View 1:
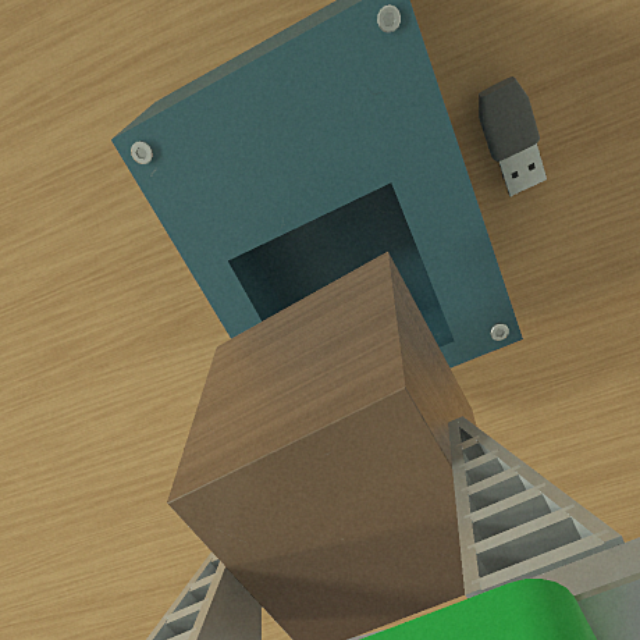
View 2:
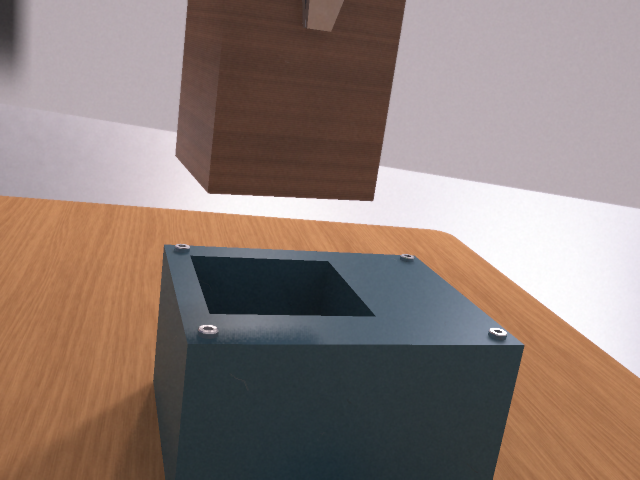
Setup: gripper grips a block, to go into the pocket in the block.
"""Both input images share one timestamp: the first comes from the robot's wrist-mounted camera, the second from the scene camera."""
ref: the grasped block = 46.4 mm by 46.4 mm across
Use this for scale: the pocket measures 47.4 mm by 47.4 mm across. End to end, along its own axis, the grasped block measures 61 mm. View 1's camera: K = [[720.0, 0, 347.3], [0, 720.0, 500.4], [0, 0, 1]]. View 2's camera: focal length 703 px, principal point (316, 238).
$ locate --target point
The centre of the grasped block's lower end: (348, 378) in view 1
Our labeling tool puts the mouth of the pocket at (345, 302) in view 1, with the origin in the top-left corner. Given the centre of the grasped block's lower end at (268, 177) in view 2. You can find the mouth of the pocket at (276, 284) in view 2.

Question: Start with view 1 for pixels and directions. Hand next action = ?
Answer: Turn the block 4.9 degrees clockwise, as seen from its back end. Shift the block 0.9 mm left and 6.3 mm closer to the camera. Then guide it straight in.
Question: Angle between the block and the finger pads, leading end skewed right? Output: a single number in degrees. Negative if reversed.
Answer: 0.0
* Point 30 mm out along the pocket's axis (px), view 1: (344, 351)
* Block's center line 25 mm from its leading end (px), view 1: (348, 433)
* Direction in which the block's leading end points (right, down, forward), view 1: [0.00, -0.62, 0.79]
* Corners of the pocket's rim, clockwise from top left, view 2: (190, 255), (328, 261), (376, 316), (209, 313)
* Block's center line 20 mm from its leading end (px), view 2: (276, 108)
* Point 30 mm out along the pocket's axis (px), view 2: (289, 188)
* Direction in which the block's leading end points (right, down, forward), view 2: [-0.13, 0.95, 0.27]
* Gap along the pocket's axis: 32.4 mm
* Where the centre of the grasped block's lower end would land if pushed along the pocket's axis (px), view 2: (256, 281)
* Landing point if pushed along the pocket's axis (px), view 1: (348, 323)
